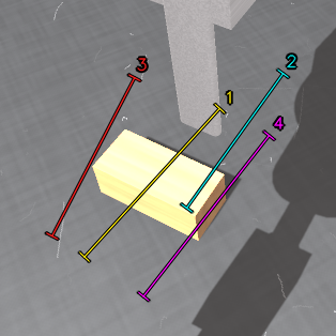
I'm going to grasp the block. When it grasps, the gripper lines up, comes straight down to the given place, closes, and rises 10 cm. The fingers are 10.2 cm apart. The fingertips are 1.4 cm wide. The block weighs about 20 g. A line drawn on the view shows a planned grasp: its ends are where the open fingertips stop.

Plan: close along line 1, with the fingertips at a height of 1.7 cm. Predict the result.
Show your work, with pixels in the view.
Open fingertips: (84, 256) and (219, 108)
Way in: clear.
The fingers overlap it by 0.5 cm from their tips.
Width at the pads: 2.6 cm
Once gripped, the pads press on it about 5° from head-on.
Weight: about 20 g
Center of mass: (160, 183), 0.1 cm horizontally from the middle of where it's gripped
The pads can hold that.
Answer: It's held firmly, and lifts cleanly.
